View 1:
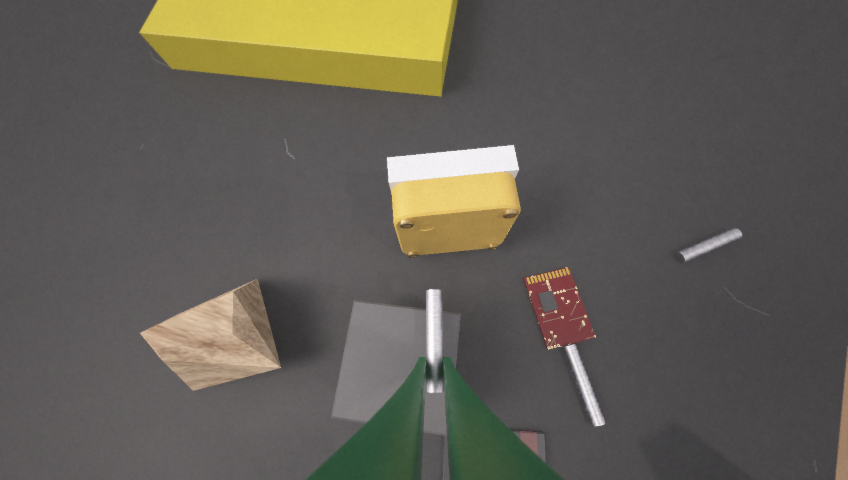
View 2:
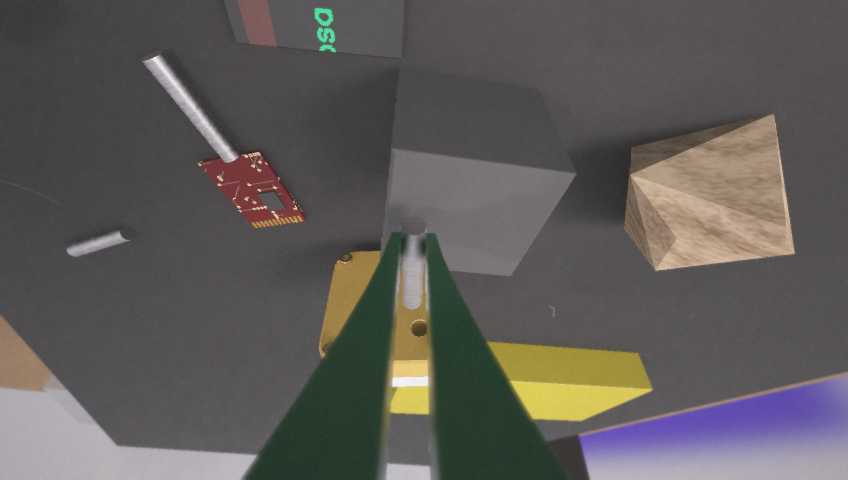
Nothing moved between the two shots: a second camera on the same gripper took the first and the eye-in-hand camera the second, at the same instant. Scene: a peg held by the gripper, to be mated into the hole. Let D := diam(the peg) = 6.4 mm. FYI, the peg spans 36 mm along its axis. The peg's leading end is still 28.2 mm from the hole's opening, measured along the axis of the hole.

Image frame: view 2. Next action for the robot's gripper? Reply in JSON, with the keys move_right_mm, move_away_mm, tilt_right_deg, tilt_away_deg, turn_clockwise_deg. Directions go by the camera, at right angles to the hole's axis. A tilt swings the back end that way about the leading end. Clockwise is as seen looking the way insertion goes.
{"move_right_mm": 1.0, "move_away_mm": 3.6, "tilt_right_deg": -6, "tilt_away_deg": 1, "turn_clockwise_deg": 0}

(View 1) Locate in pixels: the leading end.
(434, 290)

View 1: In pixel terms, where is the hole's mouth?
(426, 227)

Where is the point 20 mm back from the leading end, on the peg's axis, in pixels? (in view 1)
(434, 344)

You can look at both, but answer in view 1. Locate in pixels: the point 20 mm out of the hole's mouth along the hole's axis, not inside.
(431, 272)

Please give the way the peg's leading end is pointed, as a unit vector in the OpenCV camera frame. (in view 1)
[0.00, -0.95, 0.33]

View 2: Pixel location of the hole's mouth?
(419, 327)

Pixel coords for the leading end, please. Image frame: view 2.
(412, 300)

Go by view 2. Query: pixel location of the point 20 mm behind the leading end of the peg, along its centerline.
(412, 264)

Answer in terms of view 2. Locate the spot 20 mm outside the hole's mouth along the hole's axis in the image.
(415, 302)

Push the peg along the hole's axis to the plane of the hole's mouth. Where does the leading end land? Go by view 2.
(418, 336)

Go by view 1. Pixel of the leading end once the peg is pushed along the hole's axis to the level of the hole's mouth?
(427, 224)

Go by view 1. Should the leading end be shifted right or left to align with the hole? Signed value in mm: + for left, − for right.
0.5
